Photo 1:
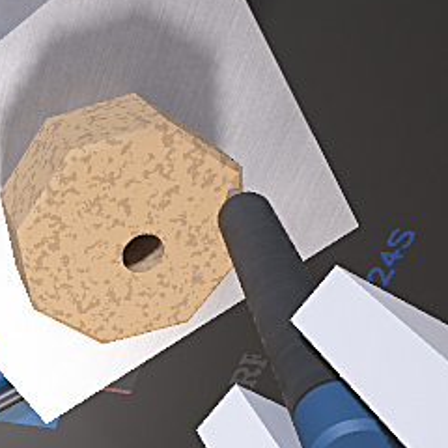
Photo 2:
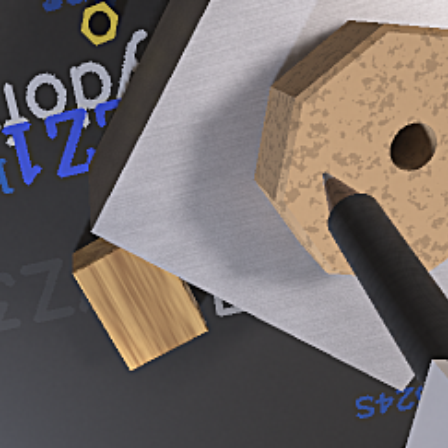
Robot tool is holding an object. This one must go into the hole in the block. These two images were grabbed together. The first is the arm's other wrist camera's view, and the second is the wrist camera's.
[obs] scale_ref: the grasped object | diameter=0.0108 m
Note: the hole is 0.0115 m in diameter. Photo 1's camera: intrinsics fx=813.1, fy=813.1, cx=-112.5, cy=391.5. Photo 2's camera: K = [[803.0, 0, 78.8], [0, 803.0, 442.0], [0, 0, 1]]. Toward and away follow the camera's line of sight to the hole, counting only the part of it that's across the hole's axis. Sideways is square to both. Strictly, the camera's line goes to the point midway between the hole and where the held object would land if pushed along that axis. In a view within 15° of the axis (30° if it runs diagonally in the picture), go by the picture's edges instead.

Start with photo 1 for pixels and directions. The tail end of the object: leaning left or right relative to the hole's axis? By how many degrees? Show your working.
Leading end at (231,188)
50 mm back along its center line: (269,270)
If it were straight, that would be at (340,282)
The difference has a component of 69.0 px left
At about 5.41 px/mm, that's 69.0 / 5.41 = 12.8 mm
Its tail end leans asin(12.8 / 50) = 15° that way, so its leading end points right
Answer: left, 15 degrees
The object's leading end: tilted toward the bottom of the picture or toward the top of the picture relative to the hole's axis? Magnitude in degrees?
down, 2 degrees
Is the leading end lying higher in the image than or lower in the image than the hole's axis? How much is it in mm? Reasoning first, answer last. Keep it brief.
Leading end at (231,188), hole at (143,253)
Gap along the axis ≈ 22.5 mm
Pushed straight in, it lands at (196,157)
Its miss has a component of 96.8 px toward the top of the picture
Scale that way ≈ 3.71 px/mm
Offset = 96.8 / 3.71 = 26.1 mm
Answer: higher, 26.1 mm
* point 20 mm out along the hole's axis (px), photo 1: (167,285)
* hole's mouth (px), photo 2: (413,147)
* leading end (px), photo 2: (324,174)
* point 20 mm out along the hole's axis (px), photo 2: (445,161)
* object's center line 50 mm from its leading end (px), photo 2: (405,296)
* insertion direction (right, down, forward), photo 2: [0.00, -0.48, 0.87]
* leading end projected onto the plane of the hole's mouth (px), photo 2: (300,156)
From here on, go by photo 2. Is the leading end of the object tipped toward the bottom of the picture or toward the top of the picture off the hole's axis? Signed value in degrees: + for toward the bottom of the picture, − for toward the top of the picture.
-11
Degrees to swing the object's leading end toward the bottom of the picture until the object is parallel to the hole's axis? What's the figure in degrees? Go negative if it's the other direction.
11
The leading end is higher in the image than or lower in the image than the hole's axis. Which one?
lower
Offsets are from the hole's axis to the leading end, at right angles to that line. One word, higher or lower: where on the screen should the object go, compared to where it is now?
higher
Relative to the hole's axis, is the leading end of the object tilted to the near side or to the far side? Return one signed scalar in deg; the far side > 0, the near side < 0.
-10
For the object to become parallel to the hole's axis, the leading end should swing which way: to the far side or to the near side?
far side
